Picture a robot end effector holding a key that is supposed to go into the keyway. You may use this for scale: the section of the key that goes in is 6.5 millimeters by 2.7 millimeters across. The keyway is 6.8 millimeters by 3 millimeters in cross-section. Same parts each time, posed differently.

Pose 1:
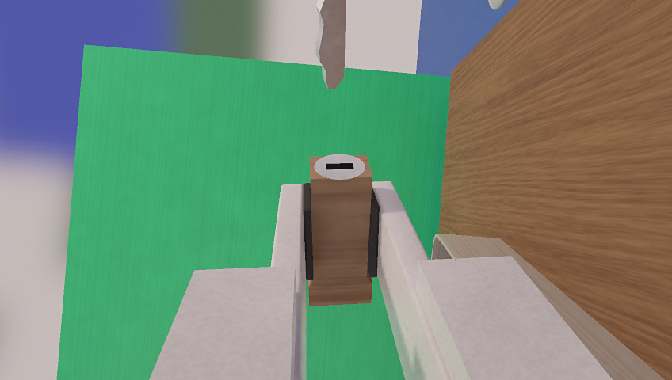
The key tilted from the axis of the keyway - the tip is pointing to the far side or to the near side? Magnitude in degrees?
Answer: 19 degrees to the far side
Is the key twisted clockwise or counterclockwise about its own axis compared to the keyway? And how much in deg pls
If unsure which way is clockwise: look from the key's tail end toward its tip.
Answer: 17 degrees counterclockwise
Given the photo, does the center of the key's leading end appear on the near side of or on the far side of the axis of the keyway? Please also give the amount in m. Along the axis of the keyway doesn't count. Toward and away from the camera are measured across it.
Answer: 0.017 m to the far side
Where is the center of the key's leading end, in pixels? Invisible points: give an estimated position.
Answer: (330, 86)

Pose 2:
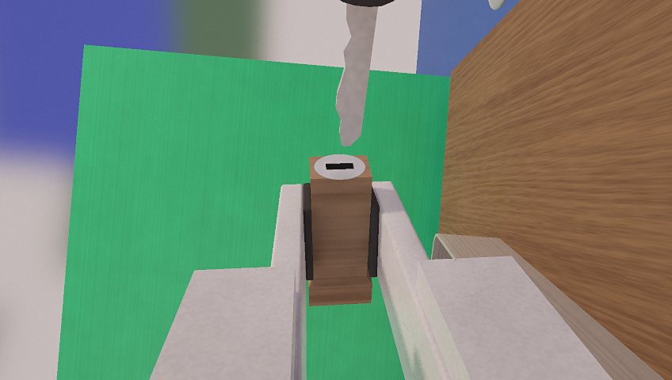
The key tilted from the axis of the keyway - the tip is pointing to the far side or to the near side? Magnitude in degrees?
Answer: 2 degrees to the near side
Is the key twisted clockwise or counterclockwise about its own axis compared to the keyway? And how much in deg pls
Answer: 3 degrees clockwise
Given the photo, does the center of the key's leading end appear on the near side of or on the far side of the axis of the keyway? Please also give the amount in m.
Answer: 0.001 m to the far side
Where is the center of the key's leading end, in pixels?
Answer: (345, 143)

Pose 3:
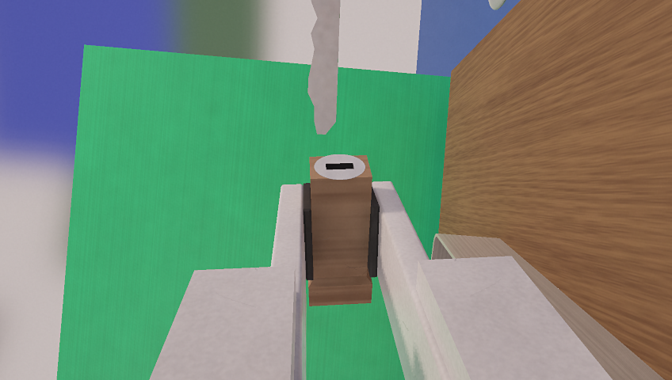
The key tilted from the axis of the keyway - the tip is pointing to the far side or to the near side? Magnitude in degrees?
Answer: 15 degrees to the near side
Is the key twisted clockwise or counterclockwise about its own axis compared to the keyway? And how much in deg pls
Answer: 5 degrees clockwise
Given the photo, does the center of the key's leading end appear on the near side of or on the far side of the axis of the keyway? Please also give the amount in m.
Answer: 0.000 m
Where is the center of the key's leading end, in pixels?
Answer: (321, 133)
